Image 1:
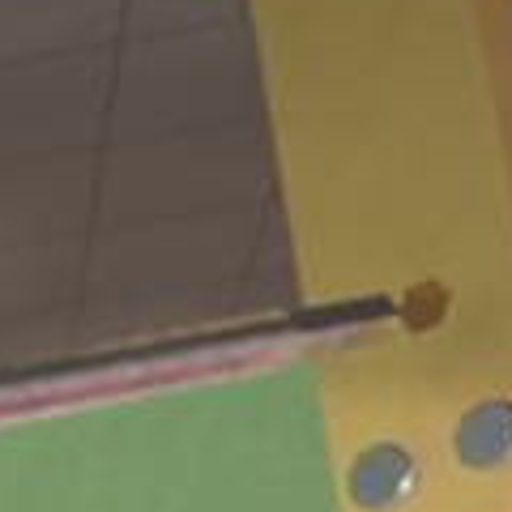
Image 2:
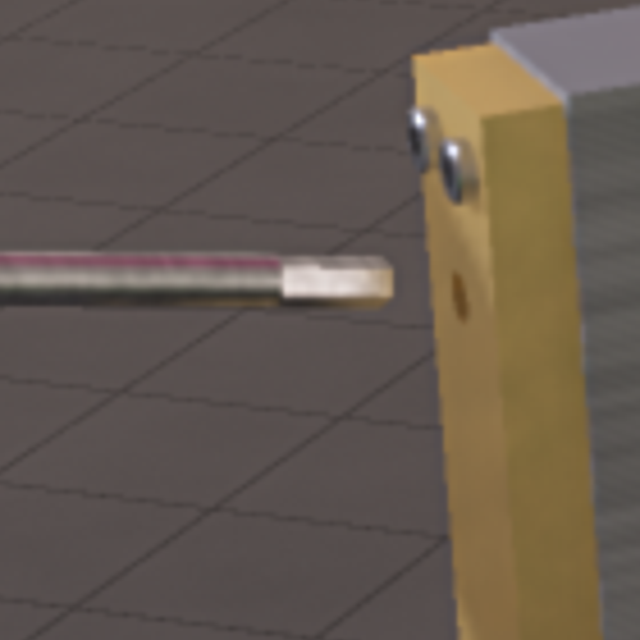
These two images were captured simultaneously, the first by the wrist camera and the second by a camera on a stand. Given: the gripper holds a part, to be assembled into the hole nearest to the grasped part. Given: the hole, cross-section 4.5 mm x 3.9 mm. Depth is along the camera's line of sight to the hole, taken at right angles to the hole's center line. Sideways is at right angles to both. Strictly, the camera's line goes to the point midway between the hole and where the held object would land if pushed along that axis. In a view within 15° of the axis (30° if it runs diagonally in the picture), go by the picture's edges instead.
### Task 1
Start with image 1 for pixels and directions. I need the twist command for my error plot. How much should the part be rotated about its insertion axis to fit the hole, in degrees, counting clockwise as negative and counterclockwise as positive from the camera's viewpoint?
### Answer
13°
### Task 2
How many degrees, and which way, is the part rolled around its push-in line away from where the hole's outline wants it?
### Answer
13° clockwise.
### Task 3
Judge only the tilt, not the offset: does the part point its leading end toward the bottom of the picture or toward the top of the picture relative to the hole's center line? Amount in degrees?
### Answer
Up, 19°
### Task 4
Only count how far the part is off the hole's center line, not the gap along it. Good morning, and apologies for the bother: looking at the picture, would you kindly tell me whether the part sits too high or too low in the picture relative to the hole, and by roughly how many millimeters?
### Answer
Too low, by 1.7 mm
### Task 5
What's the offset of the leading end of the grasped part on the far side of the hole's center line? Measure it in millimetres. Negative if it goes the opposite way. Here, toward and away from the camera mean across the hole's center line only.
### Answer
-1.6
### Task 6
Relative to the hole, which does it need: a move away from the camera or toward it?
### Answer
away
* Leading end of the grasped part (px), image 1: (381, 319)
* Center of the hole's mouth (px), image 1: (423, 306)
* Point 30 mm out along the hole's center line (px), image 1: (155, 226)
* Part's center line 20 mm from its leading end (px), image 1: (171, 360)
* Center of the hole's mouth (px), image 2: (459, 298)
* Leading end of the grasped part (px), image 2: (383, 282)
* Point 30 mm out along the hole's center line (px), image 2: (81, 364)
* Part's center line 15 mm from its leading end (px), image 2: (212, 281)
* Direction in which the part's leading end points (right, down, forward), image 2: [0.76, 0.02, 0.65]
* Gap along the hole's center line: 5.9 mm
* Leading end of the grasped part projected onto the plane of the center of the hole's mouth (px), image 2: (457, 270)
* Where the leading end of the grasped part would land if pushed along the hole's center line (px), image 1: (430, 333)
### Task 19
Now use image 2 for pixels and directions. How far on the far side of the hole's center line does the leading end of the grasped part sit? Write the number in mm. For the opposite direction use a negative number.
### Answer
-0.7
